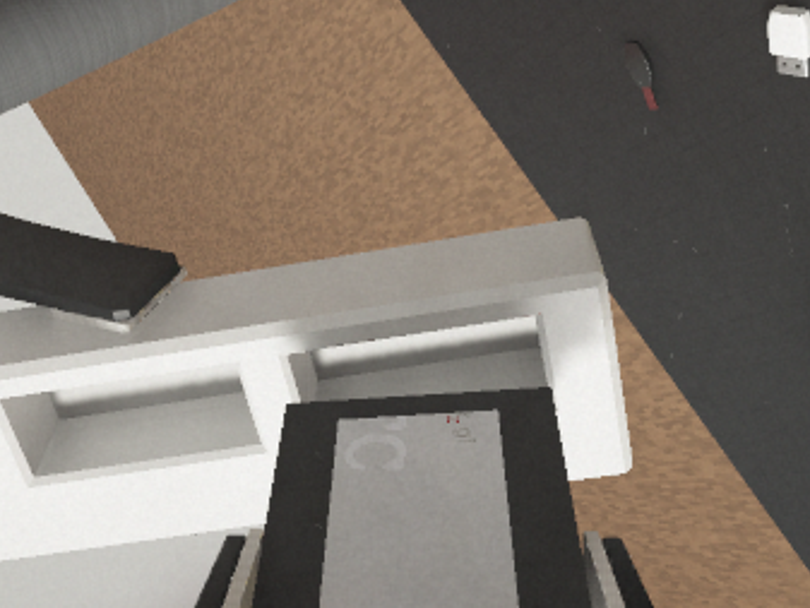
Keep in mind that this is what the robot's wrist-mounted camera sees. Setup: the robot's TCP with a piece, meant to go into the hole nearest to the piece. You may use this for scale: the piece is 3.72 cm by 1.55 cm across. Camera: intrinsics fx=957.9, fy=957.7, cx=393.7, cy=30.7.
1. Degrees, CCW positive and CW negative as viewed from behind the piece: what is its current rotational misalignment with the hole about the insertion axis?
-6°
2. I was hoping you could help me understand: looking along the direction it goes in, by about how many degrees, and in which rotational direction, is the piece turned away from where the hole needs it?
6° clockwise
